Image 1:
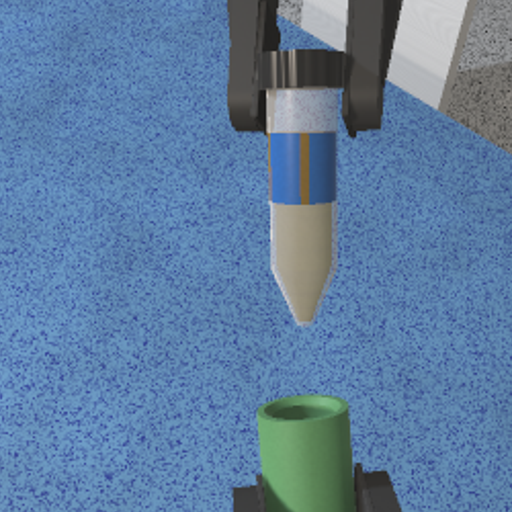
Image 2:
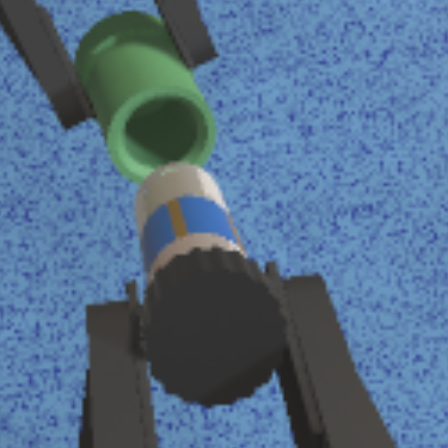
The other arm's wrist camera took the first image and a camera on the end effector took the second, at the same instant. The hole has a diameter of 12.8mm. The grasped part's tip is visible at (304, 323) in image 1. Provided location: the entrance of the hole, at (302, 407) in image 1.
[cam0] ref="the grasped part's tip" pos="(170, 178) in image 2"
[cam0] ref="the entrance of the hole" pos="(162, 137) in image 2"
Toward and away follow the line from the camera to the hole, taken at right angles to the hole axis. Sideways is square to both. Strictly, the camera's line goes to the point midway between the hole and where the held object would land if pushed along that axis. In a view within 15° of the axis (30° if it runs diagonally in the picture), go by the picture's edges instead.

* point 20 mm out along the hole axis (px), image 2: (189, 197)
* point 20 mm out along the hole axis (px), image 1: (295, 308)
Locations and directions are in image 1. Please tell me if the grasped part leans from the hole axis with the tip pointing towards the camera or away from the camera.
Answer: away
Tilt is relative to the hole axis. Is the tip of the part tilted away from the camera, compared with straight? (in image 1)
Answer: Yes
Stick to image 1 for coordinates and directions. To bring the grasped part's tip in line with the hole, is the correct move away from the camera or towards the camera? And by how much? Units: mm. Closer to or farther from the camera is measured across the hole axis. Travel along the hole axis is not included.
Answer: 3 mm away
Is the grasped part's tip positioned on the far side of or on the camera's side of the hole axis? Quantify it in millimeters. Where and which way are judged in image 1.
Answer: 3 mm to the camera's side
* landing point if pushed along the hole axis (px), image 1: (311, 410)
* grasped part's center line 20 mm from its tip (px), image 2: (185, 230)
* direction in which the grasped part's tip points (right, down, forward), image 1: [0.02, 0.96, 0.28]
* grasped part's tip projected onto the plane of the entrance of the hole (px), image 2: (148, 128)
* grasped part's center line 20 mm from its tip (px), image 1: (303, 221)
